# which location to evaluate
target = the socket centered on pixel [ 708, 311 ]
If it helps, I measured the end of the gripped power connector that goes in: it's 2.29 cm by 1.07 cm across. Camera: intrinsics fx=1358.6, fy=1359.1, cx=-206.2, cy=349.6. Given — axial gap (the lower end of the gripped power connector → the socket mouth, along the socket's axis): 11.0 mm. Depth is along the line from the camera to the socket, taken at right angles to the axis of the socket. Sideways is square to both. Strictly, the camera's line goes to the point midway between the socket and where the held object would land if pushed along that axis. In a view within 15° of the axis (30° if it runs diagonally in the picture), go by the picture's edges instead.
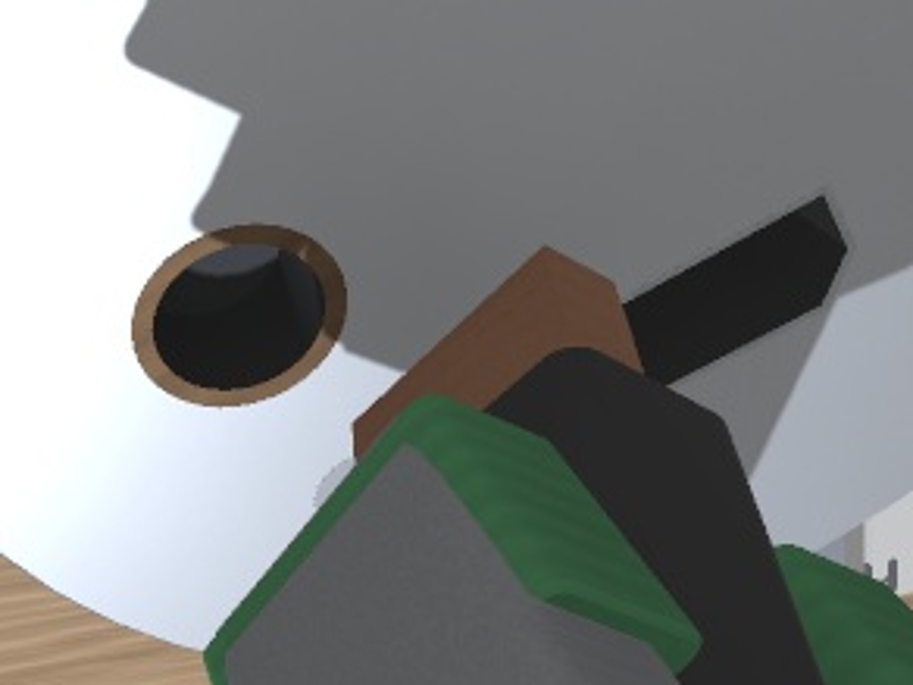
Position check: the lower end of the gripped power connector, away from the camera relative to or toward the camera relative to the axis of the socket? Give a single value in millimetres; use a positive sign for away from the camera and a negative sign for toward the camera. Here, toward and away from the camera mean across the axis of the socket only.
-18.7
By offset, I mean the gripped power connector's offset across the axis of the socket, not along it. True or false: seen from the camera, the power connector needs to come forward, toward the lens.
False
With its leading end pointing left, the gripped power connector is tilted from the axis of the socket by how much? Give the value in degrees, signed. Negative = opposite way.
-15
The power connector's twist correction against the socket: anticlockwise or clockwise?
The twist correction is clockwise.
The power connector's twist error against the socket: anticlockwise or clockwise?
The twist error is anticlockwise.
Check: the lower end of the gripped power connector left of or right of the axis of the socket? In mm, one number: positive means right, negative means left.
-15.3
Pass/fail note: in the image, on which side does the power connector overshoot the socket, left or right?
Left
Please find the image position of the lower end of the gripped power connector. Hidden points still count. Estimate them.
x=496, y=366
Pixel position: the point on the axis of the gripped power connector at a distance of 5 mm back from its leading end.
x=503, y=405
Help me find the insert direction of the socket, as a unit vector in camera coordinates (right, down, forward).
[0.01, -0.53, 0.85]
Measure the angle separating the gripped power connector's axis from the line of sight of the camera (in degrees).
40 deg
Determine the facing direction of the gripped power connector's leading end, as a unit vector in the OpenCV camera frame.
[0.26, -0.62, 0.74]
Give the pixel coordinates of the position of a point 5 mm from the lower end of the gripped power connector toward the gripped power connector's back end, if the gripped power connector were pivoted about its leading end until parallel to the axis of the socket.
x=522, y=400
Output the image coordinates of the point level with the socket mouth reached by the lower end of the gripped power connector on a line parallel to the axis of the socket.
x=444, y=301
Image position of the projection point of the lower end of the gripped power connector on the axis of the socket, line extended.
x=782, y=377
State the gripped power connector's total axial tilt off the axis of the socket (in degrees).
16 deg
